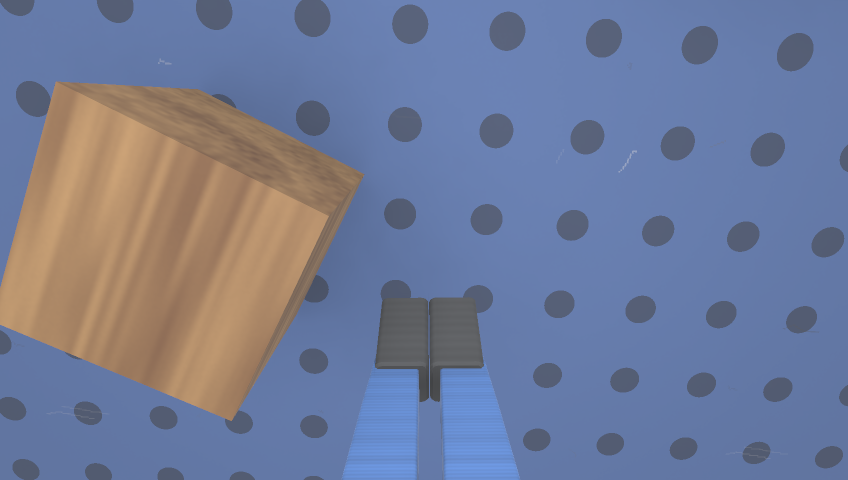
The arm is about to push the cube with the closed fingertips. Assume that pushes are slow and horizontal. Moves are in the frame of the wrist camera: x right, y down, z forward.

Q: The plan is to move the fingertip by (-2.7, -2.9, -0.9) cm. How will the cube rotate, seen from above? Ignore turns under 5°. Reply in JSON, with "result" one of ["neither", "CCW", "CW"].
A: {"result": "CCW"}
